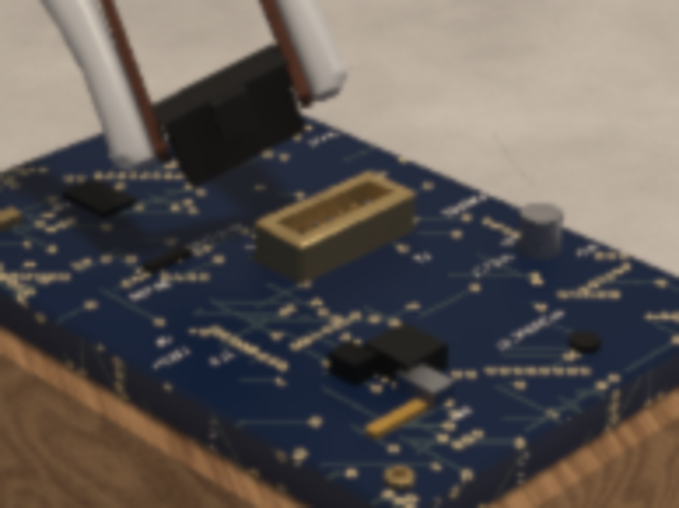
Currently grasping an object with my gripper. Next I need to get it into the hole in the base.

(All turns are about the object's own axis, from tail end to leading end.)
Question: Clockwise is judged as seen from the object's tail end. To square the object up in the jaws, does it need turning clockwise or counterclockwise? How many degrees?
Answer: clockwise, 10 deg

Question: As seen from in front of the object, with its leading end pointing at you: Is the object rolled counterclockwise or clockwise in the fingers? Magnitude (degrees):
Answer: clockwise, 10 deg

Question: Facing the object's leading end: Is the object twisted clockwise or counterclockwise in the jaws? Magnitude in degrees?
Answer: clockwise, 10 deg

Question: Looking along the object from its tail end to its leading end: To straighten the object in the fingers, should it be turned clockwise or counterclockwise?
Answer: clockwise
